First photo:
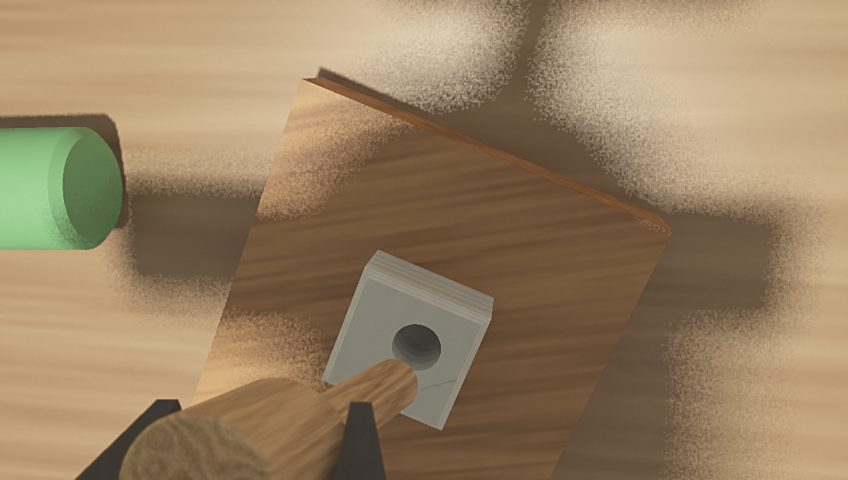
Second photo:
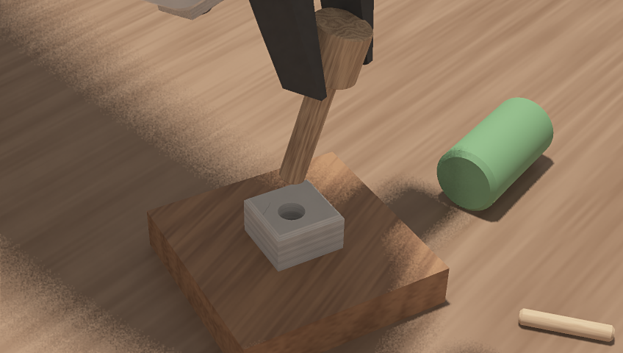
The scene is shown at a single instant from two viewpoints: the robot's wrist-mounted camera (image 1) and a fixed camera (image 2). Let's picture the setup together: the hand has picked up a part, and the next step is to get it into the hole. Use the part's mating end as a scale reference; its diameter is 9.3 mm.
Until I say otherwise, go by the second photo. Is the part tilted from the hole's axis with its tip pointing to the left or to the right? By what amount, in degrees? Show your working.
Tip at (291, 177)
50 mm back along its center line: (332, 57)
If it were straight, that would be at (292, 52)
The difference has a component of 40.3 px to the right
At about 3.11 px/mm, that's 40.3 / 3.11 = 13.0 mm
Its rear end leans asin(13.0 / 50) = 15° that way, so its tip points to the left
Answer: left, 15°

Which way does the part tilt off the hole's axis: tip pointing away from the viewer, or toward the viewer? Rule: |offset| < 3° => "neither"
neither

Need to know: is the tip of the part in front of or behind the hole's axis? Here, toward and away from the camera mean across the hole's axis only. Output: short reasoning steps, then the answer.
The second photo: tip at (291, 177), hole at (291, 211)
The first photo: tip at (395, 383), hole at (416, 347)
Let g be the gap along the axis, d the offset away from the second photo's camera, and s the offset to the right in the second photo
s ≈ -0.3 mm
In the second photo it looks 11.7 mm out along the axis: 0.78 g + 0.62 d = 11.7
In the first photo it looks -1.3 mm across the axis (right is positive): -0.52 d - 0.85 s = -1.3
Solving: g = 12.6 mm, d = 3.0 mm
Answer: behind

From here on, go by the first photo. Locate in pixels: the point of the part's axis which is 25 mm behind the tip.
(341, 417)

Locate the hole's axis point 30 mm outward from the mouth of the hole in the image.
(390, 417)

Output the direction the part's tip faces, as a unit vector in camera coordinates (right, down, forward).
[0.29, -0.02, 0.96]

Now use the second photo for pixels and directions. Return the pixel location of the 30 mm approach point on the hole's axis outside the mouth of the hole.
(292, 141)

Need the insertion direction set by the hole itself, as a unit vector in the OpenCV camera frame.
[-0.02, 0.80, 0.60]

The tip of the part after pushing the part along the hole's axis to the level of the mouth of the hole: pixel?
(290, 206)

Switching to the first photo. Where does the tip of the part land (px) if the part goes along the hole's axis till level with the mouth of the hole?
(405, 357)

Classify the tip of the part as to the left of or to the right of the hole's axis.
left
